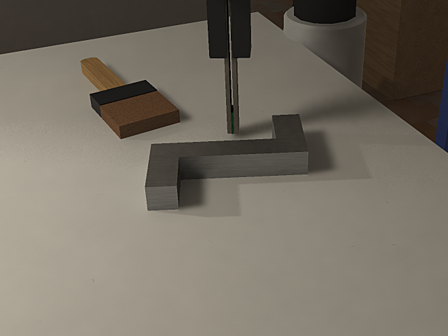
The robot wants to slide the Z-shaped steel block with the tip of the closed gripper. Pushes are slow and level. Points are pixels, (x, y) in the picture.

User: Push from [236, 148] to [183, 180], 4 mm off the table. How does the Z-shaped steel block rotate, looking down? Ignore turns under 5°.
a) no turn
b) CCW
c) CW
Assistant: b
